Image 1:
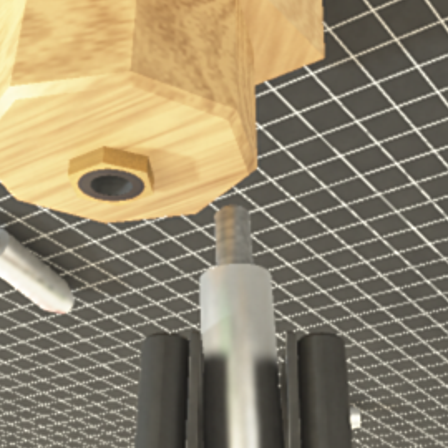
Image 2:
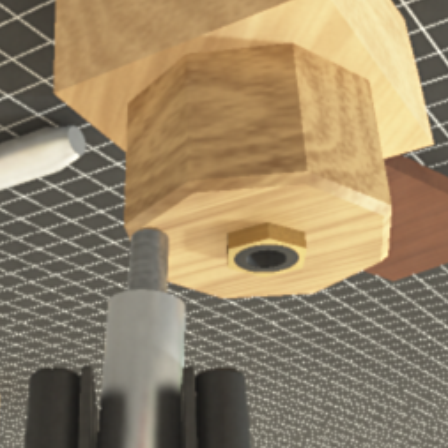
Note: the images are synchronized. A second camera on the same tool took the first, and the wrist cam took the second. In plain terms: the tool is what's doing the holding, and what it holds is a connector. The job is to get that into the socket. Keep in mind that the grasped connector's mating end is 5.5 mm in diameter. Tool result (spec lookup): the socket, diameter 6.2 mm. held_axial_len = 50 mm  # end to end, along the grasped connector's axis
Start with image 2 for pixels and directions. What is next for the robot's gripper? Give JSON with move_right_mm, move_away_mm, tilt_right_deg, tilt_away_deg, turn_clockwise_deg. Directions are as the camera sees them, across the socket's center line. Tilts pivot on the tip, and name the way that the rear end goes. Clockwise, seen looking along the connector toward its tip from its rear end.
{"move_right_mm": 17.0, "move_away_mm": 9.7, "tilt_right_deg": 2, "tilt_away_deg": 0, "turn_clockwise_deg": 0}
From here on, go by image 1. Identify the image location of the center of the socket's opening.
[111, 185]
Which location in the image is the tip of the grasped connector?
[231, 210]
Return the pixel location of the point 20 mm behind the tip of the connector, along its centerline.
[238, 339]
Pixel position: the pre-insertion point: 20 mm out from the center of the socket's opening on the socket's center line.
[99, 319]
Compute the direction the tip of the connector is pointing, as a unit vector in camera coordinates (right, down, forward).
[-0.06, -0.79, 0.61]
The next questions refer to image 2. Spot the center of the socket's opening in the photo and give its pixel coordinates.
[266, 258]
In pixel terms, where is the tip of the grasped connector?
[150, 233]
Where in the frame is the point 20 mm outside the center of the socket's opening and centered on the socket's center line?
[276, 391]
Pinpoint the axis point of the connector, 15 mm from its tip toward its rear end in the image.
[145, 333]
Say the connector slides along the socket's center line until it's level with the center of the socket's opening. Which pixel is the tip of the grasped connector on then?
[150, 231]
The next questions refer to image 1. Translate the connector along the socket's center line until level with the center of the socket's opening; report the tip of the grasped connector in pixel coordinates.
[231, 209]
